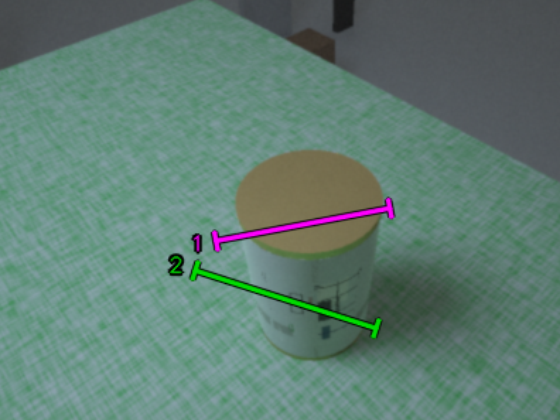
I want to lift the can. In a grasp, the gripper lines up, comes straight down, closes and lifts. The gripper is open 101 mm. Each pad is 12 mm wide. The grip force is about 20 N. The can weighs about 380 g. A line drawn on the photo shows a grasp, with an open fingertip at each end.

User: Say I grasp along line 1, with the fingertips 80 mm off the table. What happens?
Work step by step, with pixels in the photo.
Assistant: Open fingertips: [216, 240] and [389, 208]
Way in: clear.
The fingers overlap it by 30 mm from their tips.
Width at the pads: 72 mm
Once gripped, the pads press on it about 5° from head-on.
Weight: about 380 g
Center of mass: [310, 263], 9 mm horizontally from the middle of where it's gripped
The pads can hold that.
Answer: It's held firmly, and lifts cleanly.
